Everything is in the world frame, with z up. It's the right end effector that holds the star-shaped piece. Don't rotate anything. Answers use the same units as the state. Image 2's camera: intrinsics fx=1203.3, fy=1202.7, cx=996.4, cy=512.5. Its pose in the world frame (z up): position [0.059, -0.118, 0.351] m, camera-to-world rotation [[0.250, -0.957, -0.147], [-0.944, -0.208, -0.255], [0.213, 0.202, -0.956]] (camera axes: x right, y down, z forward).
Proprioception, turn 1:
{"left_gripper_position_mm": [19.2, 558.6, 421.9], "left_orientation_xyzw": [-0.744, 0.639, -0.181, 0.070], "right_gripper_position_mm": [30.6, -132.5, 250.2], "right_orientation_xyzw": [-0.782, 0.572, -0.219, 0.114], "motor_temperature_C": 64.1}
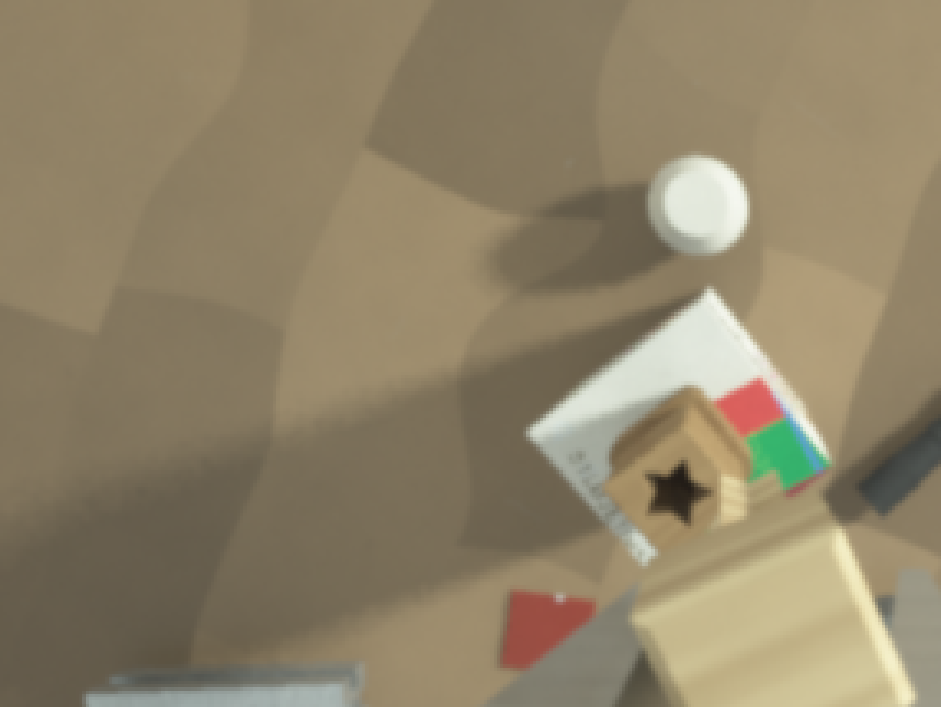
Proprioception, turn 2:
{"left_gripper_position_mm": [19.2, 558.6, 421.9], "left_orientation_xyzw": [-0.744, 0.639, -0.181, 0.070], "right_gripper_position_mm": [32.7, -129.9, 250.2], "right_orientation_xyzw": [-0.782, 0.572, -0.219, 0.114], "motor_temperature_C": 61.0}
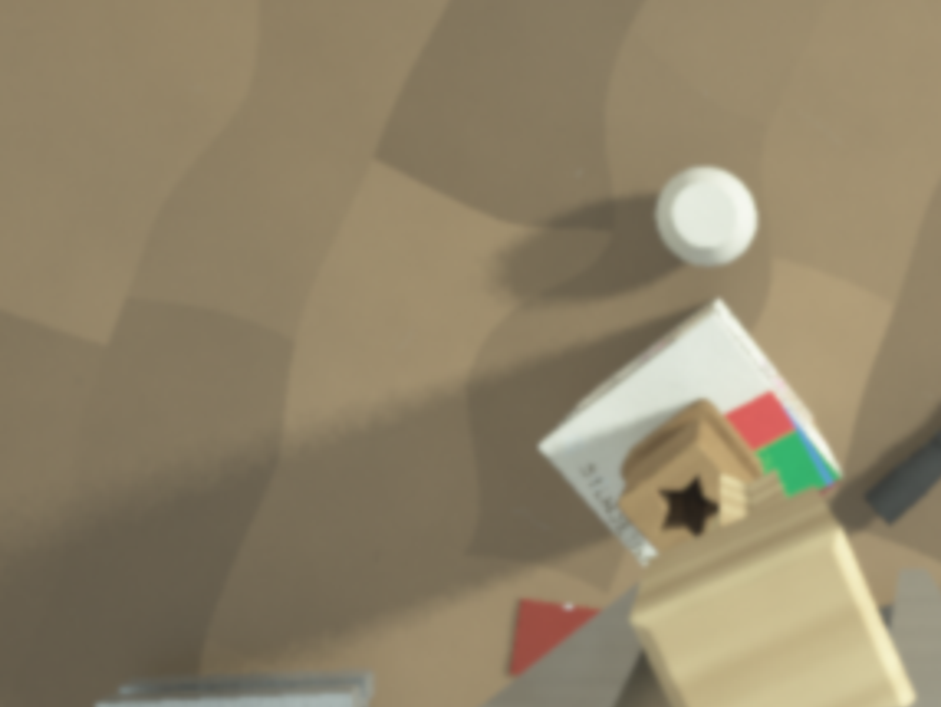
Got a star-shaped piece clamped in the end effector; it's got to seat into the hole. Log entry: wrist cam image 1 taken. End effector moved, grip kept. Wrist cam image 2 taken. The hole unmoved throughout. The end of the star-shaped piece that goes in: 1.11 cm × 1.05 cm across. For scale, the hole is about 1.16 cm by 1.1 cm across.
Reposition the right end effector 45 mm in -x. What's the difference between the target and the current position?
[-45.0, 0.0, 0.0]

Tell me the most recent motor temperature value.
61.0 C

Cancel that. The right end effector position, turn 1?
[30.6, -132.5, 250.2]

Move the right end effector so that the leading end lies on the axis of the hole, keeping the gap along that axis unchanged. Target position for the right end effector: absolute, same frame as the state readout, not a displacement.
[21.1, -122.8, 250.2]
